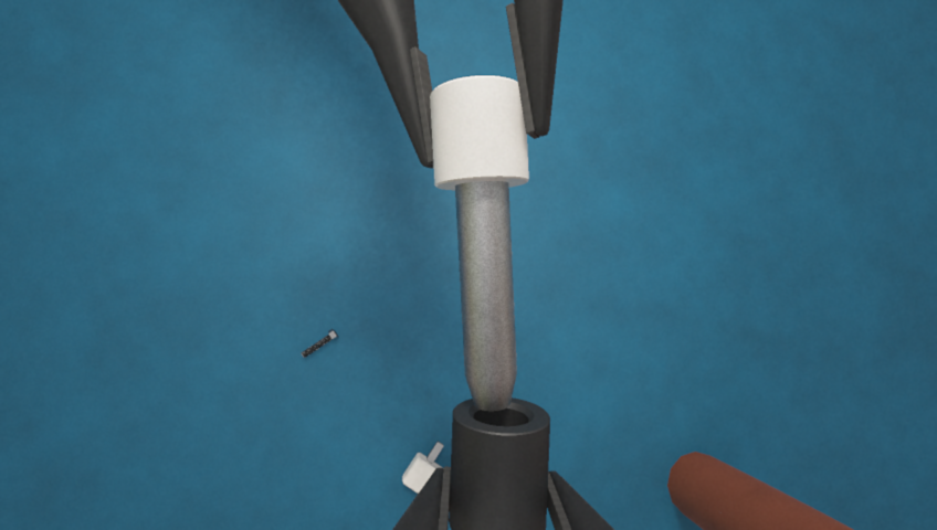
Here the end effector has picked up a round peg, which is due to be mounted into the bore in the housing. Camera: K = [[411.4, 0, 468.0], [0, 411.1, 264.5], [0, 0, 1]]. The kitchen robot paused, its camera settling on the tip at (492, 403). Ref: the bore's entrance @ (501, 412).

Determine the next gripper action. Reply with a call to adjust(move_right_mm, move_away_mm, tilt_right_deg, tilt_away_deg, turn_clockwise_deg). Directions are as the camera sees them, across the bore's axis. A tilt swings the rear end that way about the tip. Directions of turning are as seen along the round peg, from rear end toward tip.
adjust(2.8, 1.4, 5, 3, 0)
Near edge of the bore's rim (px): (500, 424)
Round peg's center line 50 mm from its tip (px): (484, 241)
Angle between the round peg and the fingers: 7°
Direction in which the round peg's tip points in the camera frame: [0.05, 1.00, 0.07]
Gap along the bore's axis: 3.2 mm
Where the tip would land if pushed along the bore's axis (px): (491, 413)
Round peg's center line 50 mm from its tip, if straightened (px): (498, 241)
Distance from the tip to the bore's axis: 3.1 mm
